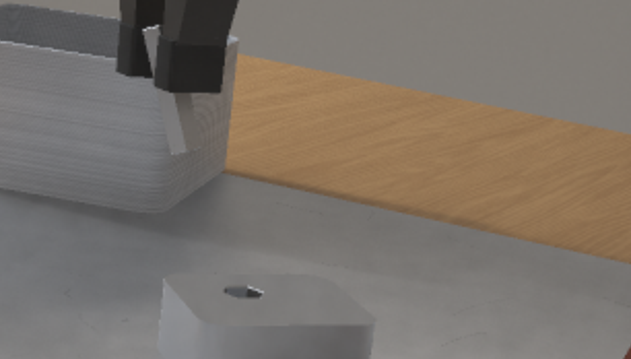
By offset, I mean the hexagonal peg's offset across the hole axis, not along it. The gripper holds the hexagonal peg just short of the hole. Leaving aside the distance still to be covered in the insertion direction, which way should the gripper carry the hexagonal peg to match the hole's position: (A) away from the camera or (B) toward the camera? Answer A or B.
B

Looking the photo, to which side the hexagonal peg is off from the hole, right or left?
Left

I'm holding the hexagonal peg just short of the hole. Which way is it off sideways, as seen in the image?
Left.

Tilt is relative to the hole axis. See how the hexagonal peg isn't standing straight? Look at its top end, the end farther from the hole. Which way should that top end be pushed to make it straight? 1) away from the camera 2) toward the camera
2

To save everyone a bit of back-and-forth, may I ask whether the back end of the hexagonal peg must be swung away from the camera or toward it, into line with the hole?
Toward

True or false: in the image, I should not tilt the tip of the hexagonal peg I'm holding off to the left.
False

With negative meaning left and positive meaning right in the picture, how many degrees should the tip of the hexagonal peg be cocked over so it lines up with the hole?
-19°

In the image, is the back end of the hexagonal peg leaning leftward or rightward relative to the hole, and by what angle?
Leftward, 19°
